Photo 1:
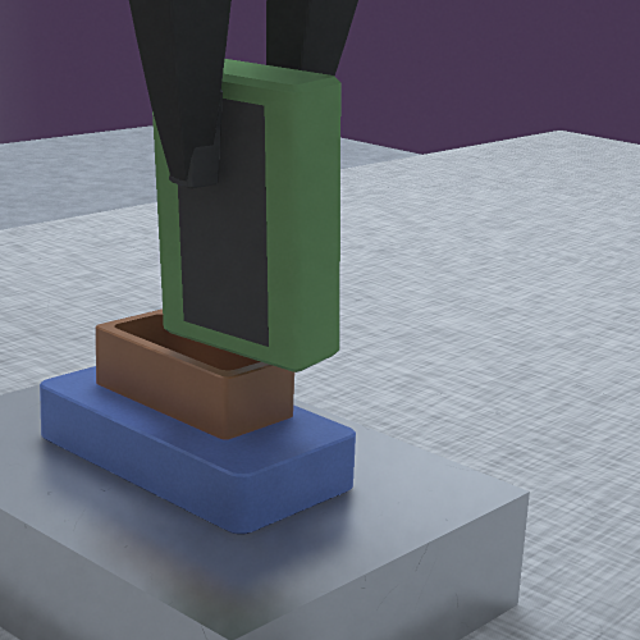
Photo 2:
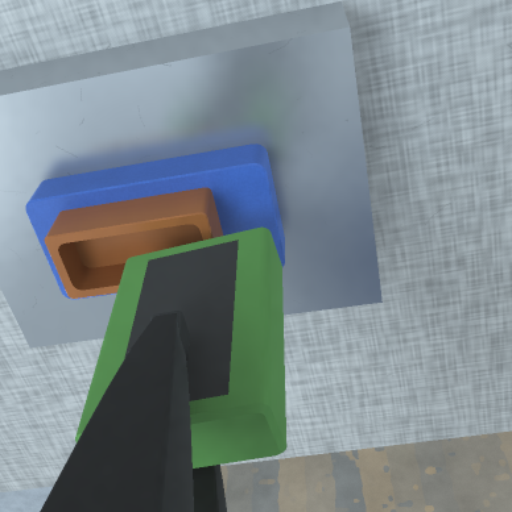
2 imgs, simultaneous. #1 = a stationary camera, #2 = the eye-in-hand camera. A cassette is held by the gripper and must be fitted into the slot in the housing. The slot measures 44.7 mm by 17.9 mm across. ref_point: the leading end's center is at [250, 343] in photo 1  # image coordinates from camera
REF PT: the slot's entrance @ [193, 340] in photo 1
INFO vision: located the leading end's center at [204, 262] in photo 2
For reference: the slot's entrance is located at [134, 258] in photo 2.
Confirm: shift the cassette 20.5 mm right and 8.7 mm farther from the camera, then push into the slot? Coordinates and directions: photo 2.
Not yet. That move goes the wrong way. Tilt the cassette's rear end 3 degrees closer to the camera, pivoting on its leading end. Turn it 5 degrees clockwise, as seen from its rear end. Move the cassette 20.5 mm left and 8.7 mm farther from the camera. Then slide it straight in.
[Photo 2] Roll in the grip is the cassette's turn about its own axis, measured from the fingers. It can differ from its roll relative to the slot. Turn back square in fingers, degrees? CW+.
+5°
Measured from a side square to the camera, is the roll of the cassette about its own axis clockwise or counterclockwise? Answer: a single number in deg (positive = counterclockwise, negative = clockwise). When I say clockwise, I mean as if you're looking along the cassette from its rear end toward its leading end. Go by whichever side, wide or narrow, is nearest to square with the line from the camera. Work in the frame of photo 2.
25
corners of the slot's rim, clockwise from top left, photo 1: [109, 325], [163, 312], [280, 356], [226, 372]
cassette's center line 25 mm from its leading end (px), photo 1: [247, 243]
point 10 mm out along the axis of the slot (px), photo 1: [193, 302]
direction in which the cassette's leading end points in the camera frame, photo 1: [-0.02, 0.92, 0.39]
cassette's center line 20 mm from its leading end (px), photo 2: [198, 307]
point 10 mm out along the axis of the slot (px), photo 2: [127, 277]
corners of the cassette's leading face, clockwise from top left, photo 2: [130, 258], [265, 227], [278, 266], [148, 294]
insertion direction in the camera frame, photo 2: [0.06, -0.54, 0.84]
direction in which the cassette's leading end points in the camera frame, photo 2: [0.04, -0.59, 0.81]
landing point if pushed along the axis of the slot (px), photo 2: [205, 251]
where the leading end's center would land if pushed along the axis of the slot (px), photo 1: [249, 365]
